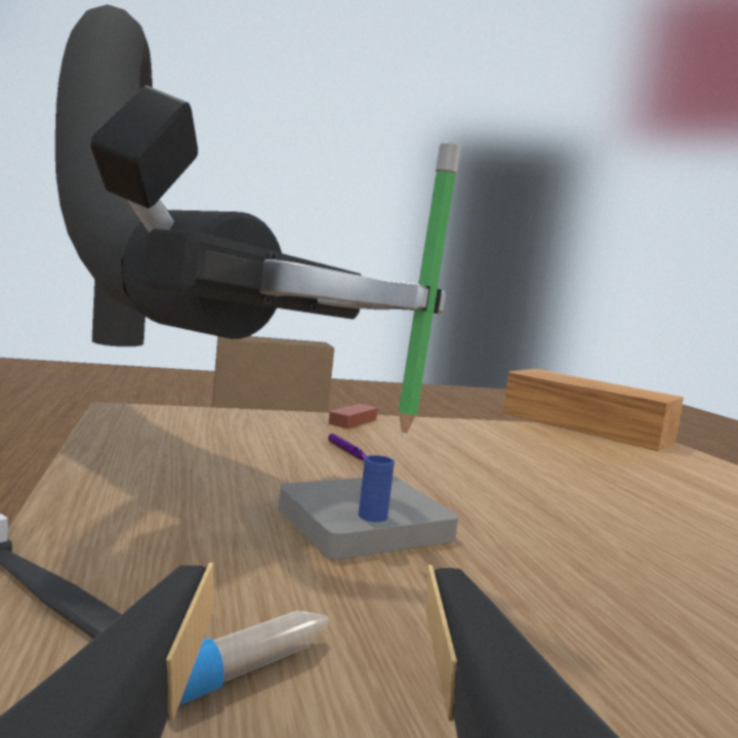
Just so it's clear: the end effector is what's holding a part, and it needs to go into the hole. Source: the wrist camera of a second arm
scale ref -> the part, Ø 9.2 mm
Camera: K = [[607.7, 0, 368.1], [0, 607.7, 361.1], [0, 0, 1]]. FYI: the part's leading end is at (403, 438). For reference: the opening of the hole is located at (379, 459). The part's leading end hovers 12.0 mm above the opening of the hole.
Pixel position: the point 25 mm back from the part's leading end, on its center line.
(412, 382)
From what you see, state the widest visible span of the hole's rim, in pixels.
25
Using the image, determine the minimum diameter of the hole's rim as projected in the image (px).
7
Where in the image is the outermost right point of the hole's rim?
(392, 461)
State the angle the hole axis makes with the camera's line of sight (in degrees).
73
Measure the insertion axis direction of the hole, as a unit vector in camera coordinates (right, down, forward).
[-0.11, 0.98, 0.13]
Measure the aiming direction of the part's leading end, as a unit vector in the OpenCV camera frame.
[-0.15, 0.99, 0.07]
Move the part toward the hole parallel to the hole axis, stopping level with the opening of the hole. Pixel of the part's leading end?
(400, 465)
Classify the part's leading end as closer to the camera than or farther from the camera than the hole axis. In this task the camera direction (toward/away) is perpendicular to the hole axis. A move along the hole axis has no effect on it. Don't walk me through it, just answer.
Closer
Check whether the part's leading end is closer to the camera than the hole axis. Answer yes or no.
Yes
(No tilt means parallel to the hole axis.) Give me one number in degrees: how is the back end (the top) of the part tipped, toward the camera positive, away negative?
-4°
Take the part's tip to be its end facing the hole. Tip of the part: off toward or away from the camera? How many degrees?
Toward, 4°
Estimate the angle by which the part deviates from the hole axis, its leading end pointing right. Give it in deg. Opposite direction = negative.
-2
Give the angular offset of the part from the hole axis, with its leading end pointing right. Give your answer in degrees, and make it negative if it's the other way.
-2
